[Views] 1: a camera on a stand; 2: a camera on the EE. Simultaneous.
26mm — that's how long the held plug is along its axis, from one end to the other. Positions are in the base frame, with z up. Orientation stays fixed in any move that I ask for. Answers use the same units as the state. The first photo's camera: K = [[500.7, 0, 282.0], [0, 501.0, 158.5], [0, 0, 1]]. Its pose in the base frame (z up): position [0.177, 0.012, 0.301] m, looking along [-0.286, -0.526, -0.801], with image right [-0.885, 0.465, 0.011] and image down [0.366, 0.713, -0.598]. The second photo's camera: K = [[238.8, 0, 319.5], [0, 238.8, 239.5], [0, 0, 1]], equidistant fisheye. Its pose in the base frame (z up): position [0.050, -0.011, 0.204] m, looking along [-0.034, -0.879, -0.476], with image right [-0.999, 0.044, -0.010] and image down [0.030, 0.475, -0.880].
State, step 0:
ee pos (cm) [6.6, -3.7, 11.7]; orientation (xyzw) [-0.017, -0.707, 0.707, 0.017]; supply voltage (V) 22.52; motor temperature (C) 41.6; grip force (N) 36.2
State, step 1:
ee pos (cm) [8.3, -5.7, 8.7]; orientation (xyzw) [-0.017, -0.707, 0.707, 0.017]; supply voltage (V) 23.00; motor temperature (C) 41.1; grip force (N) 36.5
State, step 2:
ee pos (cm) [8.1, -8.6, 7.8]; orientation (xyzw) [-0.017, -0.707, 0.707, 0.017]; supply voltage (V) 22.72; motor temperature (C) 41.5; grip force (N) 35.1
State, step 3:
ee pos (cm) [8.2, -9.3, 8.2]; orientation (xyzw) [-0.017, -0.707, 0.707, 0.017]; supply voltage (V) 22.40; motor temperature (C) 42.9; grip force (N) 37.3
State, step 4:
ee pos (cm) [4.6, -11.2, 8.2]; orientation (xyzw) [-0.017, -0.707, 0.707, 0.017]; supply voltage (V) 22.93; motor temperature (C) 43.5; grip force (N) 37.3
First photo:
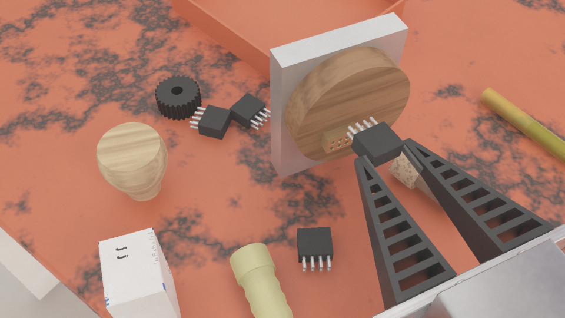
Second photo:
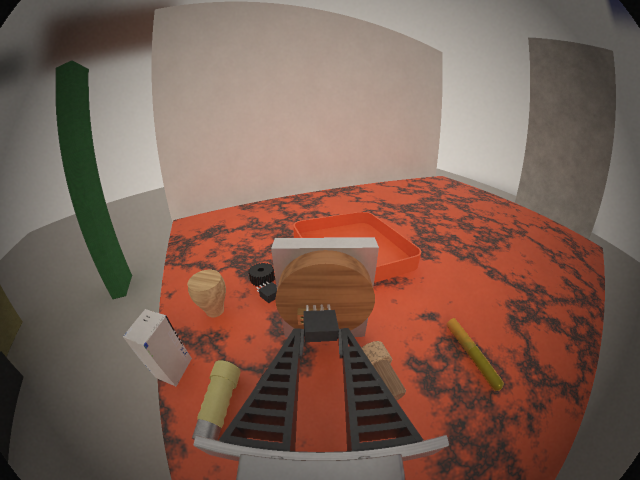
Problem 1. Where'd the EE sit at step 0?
[6.6, -3.7, 11.7]

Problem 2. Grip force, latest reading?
37.3 N

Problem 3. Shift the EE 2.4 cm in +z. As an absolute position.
[4.6, -11.2, 10.6]
